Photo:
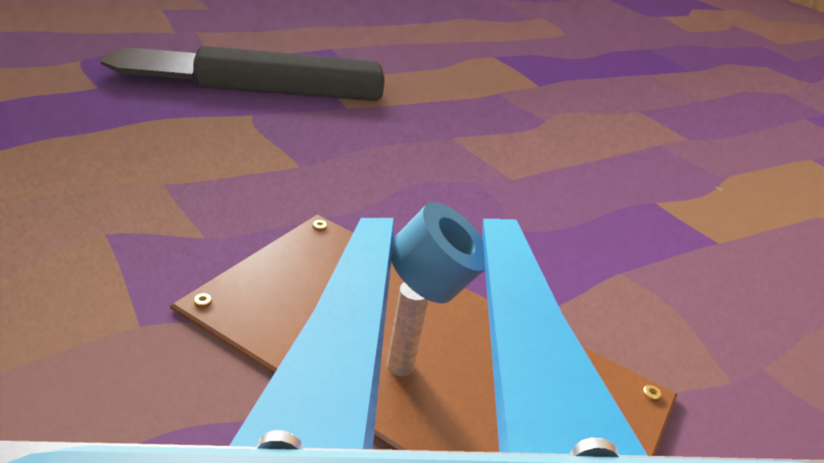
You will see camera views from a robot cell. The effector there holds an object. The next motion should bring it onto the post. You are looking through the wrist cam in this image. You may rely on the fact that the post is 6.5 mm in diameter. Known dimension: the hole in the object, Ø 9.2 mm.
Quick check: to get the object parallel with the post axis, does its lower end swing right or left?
right
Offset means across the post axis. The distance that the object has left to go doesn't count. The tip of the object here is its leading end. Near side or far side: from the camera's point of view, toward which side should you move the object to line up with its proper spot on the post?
Far side
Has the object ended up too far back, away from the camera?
No
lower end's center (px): x=421, y=269
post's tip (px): x=415, y=289
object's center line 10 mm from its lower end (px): x=454, y=238
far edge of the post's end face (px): x=416, y=280
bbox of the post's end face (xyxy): [400, 280, 429, 299]
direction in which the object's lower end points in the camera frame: [-0.62, 0.63, 0.47]
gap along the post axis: 10.3 mm
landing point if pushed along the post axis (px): x=414, y=308
